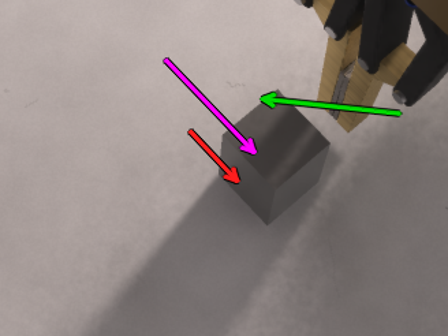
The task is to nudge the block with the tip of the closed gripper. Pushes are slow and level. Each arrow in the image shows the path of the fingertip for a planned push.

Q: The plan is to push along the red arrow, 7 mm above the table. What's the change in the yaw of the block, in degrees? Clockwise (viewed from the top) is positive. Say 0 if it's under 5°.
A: -36
